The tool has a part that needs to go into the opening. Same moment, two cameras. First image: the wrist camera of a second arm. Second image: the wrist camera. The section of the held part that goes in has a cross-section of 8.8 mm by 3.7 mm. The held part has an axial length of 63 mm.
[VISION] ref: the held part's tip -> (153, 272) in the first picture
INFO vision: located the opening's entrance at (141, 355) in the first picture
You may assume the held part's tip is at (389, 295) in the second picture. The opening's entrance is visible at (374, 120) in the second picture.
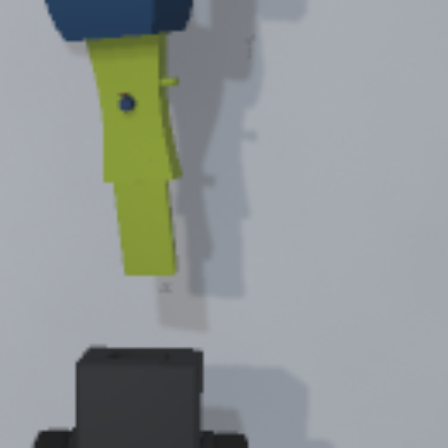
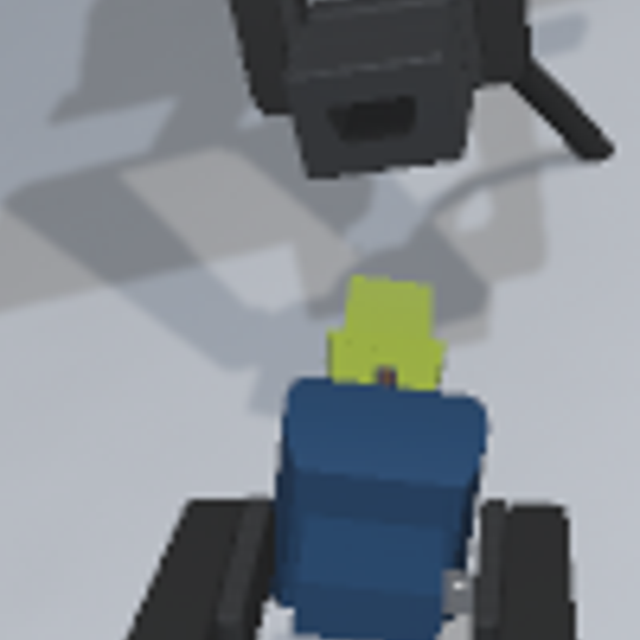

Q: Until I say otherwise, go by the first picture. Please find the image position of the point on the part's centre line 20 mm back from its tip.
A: (139, 144)
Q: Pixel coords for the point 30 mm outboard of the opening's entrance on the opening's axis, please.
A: (140, 145)
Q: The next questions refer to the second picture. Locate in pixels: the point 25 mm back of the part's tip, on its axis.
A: (382, 398)
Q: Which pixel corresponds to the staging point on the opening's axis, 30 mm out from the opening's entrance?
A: (338, 257)
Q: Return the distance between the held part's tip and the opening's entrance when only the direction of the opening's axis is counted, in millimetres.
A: 10
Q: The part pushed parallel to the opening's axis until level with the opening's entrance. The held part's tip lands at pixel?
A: (399, 248)
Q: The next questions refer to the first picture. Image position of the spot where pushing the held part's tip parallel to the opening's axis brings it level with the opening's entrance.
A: (154, 336)
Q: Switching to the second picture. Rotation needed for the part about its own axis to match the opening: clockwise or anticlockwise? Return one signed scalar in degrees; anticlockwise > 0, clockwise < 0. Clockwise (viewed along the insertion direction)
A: 18.1
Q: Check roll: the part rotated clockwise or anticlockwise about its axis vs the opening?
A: Clockwise
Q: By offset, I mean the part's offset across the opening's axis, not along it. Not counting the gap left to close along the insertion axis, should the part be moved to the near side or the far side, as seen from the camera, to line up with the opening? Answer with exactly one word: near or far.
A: near
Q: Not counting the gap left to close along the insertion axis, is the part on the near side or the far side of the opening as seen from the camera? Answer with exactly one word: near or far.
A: far
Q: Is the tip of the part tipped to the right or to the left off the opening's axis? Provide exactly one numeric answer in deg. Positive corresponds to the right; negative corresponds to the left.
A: -2.8
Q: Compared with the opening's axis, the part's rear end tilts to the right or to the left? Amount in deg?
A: 2.8° right
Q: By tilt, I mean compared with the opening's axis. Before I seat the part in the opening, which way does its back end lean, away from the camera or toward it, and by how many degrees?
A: Toward the camera, by 8.3 degrees.
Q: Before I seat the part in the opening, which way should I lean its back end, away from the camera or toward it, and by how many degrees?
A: Away from the camera, by 8.3 degrees.
